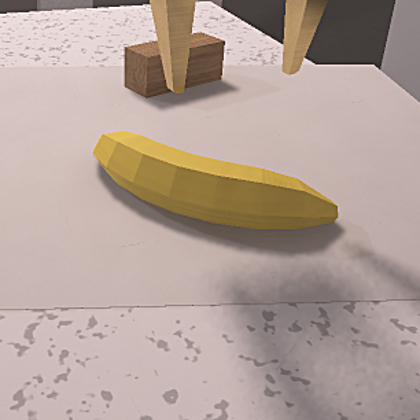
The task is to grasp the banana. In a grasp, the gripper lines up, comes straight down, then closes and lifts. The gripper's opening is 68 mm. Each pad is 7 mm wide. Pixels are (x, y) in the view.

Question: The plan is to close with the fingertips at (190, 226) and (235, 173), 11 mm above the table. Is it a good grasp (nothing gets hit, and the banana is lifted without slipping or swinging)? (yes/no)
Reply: yes
